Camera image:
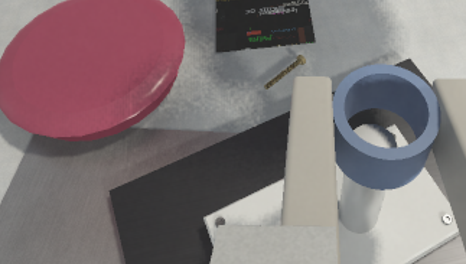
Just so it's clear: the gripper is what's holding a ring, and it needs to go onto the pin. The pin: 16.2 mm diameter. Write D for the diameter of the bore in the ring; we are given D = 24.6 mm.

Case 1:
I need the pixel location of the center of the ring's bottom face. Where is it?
(378, 141)
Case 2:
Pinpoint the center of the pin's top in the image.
(372, 146)
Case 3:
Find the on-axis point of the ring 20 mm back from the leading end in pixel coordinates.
(386, 109)
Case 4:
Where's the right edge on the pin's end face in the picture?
(397, 153)
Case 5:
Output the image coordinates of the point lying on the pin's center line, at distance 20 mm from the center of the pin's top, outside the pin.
(378, 114)
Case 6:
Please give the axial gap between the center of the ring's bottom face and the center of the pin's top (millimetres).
1.0 mm
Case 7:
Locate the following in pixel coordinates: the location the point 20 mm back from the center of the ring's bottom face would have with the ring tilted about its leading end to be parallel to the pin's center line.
(386, 109)
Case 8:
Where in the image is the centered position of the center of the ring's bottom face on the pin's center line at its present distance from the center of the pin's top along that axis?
(372, 145)
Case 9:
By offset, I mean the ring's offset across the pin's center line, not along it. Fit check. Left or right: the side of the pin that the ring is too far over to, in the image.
Right
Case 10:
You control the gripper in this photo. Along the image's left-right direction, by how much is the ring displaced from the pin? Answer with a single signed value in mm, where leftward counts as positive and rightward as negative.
-1.7 mm
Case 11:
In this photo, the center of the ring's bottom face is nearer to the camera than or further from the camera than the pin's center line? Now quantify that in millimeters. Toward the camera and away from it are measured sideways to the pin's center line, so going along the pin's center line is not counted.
further, 1.6 mm
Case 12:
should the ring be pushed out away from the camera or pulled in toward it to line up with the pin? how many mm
pulled in toward the camera, 1.6 mm
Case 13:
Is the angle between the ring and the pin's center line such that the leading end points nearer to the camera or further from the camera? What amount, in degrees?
0 deg
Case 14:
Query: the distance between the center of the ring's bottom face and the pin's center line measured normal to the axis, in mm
2.3 mm
